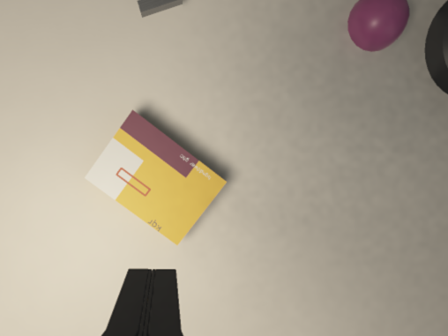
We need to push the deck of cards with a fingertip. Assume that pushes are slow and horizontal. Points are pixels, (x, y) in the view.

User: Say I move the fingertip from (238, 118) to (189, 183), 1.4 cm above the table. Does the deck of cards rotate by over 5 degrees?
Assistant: Yes.
